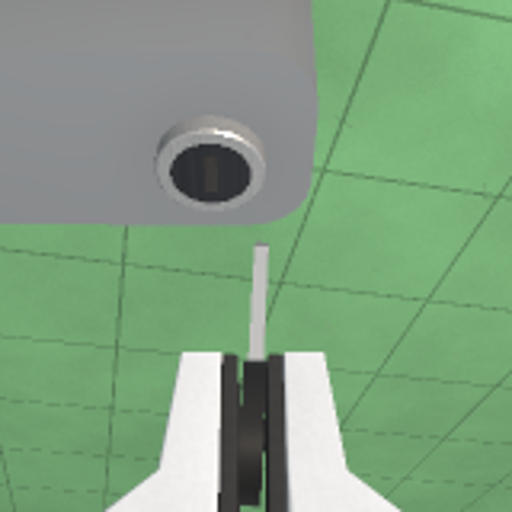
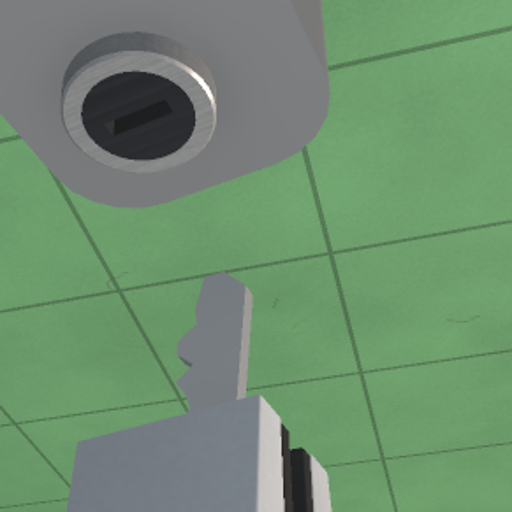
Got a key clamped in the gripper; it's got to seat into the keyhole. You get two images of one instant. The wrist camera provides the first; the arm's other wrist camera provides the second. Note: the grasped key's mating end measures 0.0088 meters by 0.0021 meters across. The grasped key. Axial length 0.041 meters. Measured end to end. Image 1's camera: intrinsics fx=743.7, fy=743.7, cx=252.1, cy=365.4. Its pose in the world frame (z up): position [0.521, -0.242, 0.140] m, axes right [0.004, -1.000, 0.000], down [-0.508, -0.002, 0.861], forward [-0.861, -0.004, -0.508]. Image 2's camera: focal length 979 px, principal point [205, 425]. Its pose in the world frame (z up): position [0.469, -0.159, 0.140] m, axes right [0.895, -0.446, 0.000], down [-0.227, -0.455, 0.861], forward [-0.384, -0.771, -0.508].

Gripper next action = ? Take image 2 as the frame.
Swing the key's rear end 5 degrees to the right, pivoting on its tip. Shift the key 10.4 mm to the left and 4.7 mm nearer to the camera. Then push it straight in.
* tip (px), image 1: [261, 247]
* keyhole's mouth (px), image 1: [210, 174]
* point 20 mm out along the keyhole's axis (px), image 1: [207, 261]
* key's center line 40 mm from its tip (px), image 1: [249, 490]
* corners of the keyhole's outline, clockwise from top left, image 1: [203, 155], [216, 156], [218, 192], [205, 192]
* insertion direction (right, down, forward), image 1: [0.00, -0.86, 0.51]
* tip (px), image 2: [217, 279]
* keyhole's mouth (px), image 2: [138, 118]
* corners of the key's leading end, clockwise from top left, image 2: [204, 276], [223, 271], [231, 282], [212, 286]
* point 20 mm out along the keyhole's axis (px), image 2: [132, 235]
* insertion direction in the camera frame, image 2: [0.00, -0.86, 0.51]
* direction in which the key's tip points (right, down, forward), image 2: [0.08, -0.85, 0.52]
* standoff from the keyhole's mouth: 22.6 mm
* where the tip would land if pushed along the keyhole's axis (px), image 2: [216, 147]
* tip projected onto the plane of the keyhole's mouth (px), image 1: [261, 146]
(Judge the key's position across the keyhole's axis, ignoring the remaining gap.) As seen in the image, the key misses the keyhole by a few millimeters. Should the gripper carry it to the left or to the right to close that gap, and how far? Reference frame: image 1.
To the left, 8.9 mm
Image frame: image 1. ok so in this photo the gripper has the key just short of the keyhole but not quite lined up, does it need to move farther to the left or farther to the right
farther to the left
